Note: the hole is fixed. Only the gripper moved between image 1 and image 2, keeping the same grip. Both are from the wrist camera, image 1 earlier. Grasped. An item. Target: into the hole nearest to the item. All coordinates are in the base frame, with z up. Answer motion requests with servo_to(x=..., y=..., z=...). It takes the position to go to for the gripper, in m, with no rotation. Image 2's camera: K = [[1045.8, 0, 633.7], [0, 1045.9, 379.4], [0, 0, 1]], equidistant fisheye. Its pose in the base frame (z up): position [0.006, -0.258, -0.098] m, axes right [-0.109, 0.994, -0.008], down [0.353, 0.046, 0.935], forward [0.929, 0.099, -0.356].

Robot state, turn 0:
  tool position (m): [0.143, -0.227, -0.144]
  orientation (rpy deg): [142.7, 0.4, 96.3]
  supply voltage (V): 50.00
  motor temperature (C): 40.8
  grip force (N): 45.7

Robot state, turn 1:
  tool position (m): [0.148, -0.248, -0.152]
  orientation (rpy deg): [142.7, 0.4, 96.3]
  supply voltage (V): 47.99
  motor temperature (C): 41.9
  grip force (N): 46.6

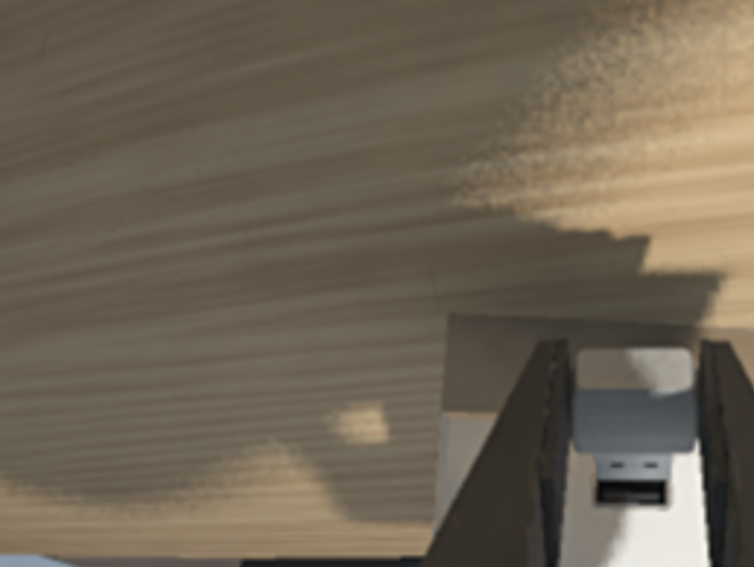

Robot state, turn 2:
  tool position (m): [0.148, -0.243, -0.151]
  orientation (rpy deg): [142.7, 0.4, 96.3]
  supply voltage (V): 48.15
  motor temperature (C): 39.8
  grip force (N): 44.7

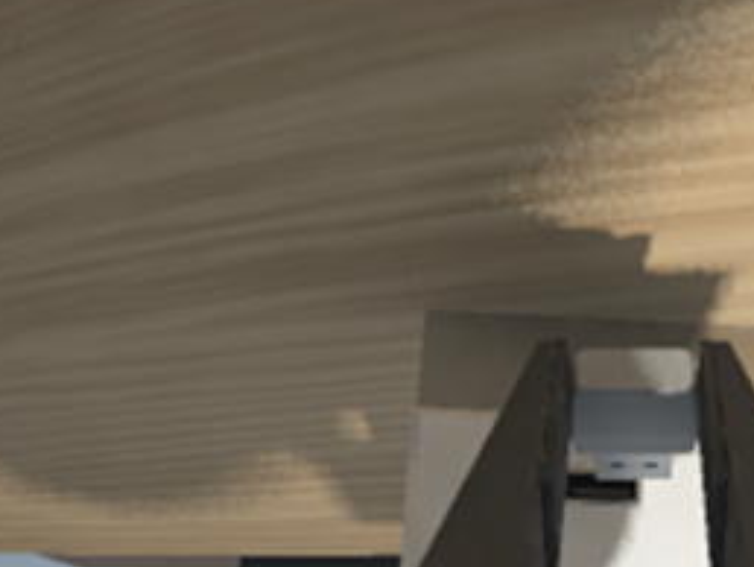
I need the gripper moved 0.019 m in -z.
servo_to(x=0.148, y=-0.243, z=-0.170)
